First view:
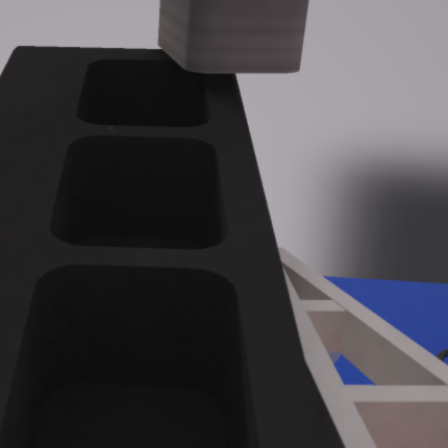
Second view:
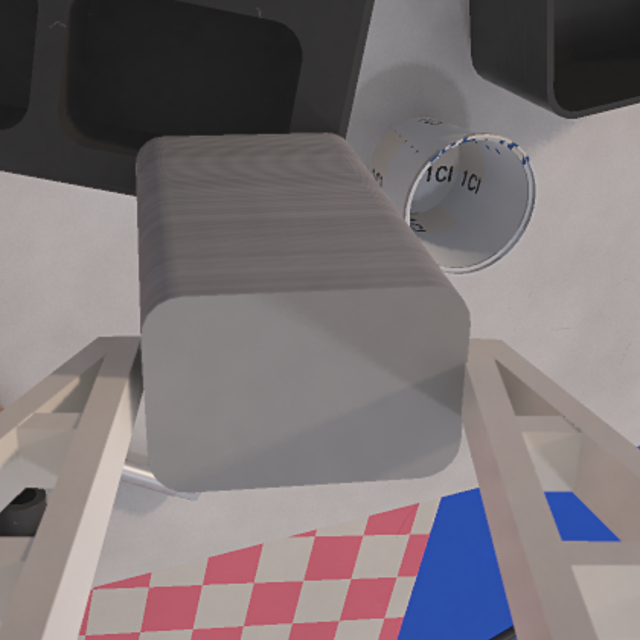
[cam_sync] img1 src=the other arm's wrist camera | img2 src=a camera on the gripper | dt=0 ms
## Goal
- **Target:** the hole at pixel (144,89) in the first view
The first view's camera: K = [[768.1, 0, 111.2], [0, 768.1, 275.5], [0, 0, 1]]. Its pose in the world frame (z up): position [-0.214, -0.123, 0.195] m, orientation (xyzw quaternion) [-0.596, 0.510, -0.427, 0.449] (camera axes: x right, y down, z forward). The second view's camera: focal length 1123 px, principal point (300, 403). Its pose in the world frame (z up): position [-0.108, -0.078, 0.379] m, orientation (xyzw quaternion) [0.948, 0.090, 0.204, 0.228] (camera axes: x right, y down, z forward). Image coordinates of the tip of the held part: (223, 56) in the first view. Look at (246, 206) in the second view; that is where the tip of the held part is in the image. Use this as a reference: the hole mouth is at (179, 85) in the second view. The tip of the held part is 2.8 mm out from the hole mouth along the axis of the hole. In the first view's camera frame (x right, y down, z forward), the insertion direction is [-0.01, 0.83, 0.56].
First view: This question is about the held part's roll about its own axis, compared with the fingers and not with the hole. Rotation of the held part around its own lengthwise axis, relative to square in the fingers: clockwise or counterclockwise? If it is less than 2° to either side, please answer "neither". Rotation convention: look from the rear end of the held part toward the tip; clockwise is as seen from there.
neither
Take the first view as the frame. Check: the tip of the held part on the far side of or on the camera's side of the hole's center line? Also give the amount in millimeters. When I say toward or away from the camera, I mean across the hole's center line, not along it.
15.3 mm to the far side
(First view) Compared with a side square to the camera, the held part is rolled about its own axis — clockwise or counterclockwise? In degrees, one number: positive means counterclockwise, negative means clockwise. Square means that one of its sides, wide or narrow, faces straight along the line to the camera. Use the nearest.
16
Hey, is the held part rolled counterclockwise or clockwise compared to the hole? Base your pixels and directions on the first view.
Counterclockwise
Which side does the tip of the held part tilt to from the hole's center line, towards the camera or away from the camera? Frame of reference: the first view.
Towards
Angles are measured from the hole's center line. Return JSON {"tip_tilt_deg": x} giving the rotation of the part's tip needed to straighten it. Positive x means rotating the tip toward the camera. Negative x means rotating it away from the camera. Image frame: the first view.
{"tip_tilt_deg": -8}
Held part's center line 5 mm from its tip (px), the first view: (225, 32)
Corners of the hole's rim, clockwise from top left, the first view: (89, 58), (203, 61), (213, 128), (73, 124)
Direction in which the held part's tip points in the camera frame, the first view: [-0.03, 0.90, 0.44]
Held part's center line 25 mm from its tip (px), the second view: (262, 253)
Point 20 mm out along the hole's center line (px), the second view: (167, 106)
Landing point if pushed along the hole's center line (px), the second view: (247, 201)
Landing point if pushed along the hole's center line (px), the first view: (222, 68)
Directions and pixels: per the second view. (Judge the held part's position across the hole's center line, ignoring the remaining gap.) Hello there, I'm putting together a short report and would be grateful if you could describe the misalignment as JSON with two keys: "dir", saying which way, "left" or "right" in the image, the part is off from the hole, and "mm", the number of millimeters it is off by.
{"dir": "right", "mm": 10.9}
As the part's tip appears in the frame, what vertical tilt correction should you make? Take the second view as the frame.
Tip tilted down
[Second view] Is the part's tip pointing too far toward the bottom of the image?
No
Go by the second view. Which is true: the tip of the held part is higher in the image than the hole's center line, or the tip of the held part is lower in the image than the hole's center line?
Lower
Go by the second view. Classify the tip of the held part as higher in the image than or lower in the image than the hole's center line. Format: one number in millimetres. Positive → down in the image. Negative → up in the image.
19.6
